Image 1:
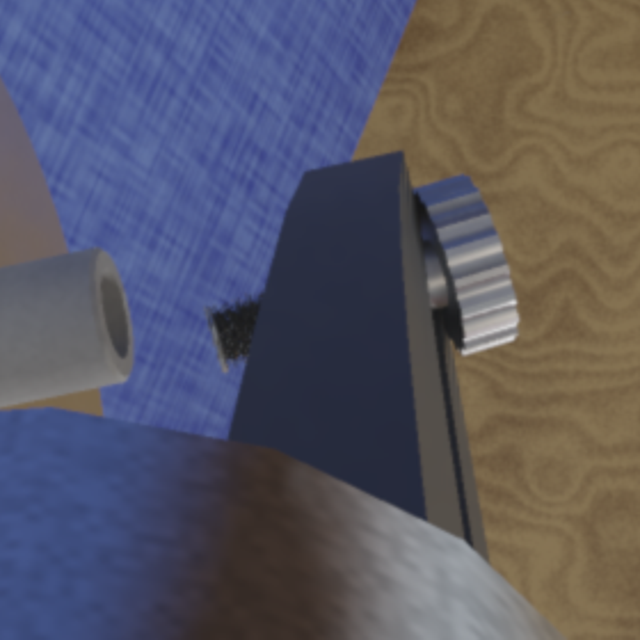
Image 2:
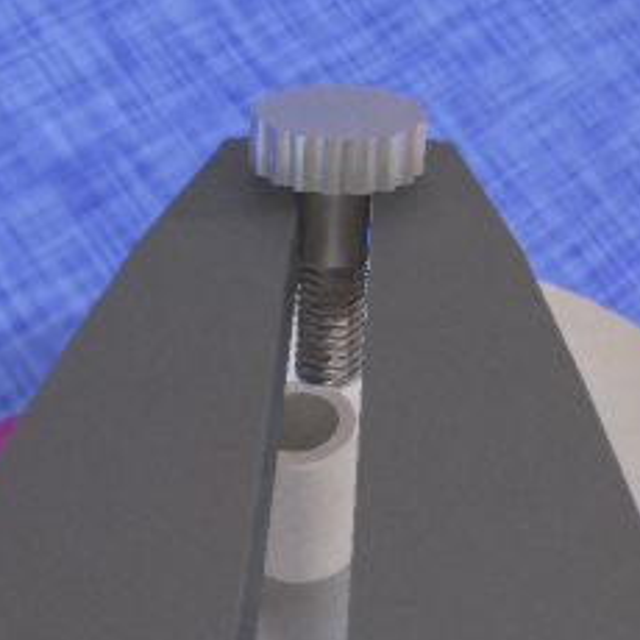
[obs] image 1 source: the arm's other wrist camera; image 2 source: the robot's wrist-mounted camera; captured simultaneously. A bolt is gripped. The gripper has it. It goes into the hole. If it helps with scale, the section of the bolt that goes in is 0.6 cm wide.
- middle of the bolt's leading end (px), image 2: (328, 373)

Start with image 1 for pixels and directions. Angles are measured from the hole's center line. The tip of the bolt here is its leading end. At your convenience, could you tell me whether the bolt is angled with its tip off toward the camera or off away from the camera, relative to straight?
Toward
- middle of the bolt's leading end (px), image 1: (212, 339)
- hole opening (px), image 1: (115, 313)
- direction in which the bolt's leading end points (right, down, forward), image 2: [-0.06, 0.95, 0.30]

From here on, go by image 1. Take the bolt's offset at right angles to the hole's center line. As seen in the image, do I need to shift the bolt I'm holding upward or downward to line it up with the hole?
upward

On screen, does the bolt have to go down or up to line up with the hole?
Up
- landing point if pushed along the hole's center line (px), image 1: (123, 358)
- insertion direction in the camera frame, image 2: [-0.02, 0.86, 0.51]
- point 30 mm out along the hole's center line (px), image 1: (470, 239)
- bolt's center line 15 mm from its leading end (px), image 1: (386, 287)
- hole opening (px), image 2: (297, 421)
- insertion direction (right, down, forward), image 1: [-0.97, 0.21, 0.10]
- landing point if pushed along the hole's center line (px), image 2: (329, 439)

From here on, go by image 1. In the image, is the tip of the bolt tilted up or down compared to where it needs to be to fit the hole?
down

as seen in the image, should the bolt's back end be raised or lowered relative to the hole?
it should be lowered.

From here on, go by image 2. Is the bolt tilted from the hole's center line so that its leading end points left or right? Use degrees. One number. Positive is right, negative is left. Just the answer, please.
-3

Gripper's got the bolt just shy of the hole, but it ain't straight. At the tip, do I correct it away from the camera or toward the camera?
Away
